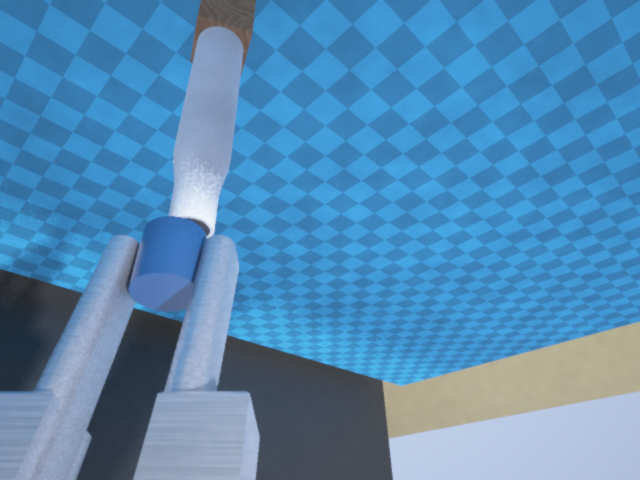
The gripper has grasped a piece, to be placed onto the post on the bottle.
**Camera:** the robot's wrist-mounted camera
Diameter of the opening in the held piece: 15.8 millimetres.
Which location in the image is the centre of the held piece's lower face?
(175, 236)

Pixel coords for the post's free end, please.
(190, 229)

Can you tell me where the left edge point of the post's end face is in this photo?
(166, 225)

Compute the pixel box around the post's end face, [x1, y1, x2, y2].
[166, 215, 214, 242]

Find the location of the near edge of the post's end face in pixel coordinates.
(193, 216)

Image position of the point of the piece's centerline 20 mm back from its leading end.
(165, 288)

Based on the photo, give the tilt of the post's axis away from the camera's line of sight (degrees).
56 deg

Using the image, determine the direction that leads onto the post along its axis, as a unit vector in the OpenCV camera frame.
[-0.03, -0.83, 0.56]

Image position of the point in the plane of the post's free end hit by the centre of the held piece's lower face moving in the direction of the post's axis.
(177, 227)

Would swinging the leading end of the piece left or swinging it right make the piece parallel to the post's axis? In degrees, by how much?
0 deg

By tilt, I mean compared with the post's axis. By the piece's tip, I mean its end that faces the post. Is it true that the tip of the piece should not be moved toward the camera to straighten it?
No

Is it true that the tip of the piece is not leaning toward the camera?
Yes

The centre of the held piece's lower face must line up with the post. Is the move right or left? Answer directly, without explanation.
right

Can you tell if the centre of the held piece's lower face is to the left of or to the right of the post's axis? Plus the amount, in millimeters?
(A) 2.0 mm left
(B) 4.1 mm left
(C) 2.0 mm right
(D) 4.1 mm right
B
